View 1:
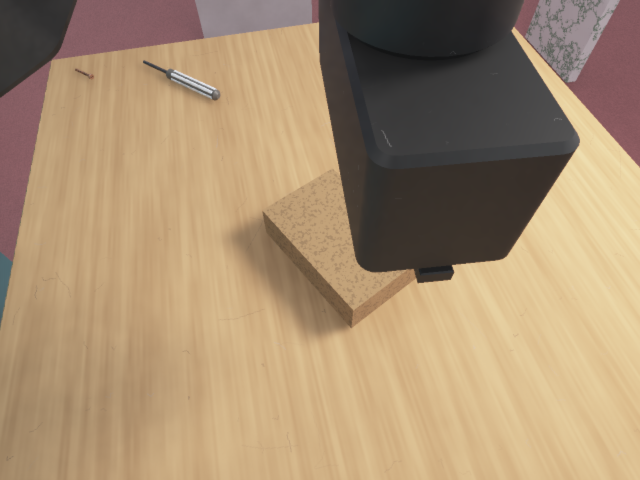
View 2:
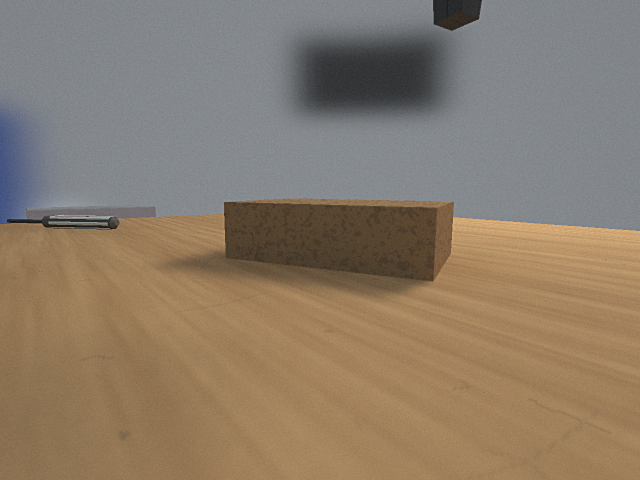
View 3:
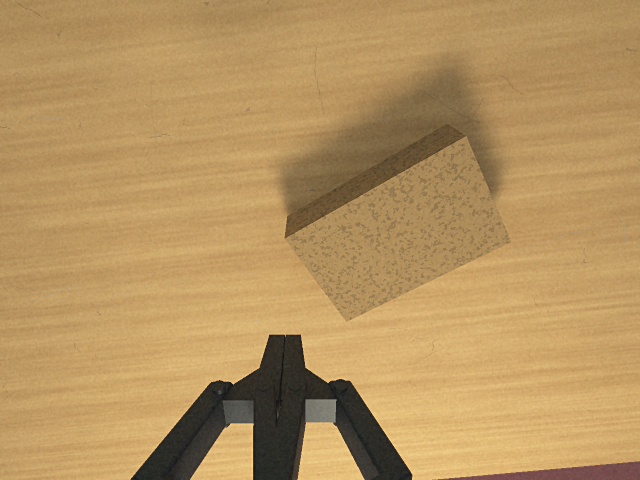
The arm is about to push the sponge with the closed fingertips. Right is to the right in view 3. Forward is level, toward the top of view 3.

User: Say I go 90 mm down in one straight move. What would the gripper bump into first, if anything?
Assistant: The sponge
